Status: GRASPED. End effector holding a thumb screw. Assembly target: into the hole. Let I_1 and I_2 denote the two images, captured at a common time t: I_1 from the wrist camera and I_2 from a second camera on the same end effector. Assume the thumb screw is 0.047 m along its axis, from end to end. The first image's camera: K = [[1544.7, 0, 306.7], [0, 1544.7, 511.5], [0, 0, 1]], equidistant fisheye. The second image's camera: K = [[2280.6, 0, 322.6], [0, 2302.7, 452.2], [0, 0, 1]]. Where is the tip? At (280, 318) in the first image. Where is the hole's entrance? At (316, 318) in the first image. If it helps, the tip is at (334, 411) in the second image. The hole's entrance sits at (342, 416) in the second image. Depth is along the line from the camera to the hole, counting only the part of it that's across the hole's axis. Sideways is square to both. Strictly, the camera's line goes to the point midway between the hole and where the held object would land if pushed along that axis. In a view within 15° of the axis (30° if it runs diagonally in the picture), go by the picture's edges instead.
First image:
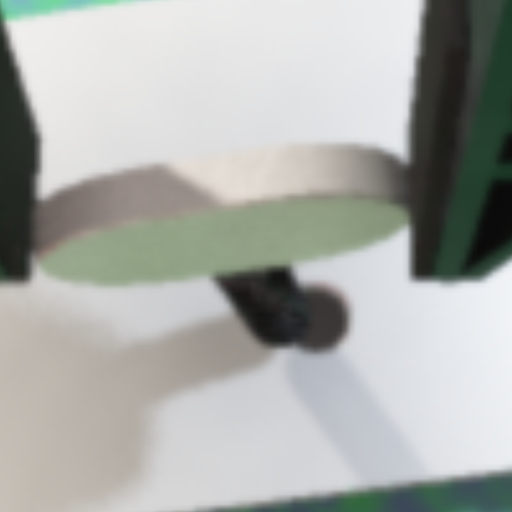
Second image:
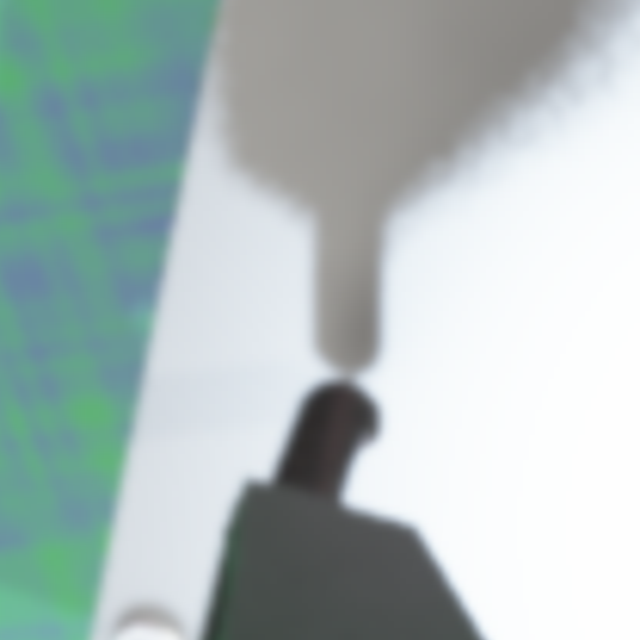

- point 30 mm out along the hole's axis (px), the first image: (318, 264)
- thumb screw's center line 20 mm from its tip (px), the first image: (253, 273)
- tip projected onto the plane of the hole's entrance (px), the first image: (281, 325)

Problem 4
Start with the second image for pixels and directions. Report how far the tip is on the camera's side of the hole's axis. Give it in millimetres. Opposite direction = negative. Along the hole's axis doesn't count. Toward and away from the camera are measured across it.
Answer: 3

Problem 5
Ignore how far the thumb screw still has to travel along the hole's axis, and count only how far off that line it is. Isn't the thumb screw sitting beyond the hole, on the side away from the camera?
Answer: No
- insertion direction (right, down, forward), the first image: [0.00, 0.01, 1.00]
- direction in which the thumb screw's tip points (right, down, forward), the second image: [0.17, -0.48, 0.86]
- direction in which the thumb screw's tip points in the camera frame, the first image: [0.09, 0.06, 0.99]
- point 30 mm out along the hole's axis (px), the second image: (240, 639)
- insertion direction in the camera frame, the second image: [0.24, -0.53, 0.81]

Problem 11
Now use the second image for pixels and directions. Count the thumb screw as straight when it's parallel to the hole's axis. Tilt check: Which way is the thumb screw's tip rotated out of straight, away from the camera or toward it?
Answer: The tip is rotated 5.1° away from the camera.

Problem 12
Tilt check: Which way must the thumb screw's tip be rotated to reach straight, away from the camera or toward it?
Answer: The tip must be rotated 5.1° toward the camera.
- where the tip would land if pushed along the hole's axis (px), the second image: (348, 381)
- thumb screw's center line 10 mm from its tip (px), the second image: (312, 474)
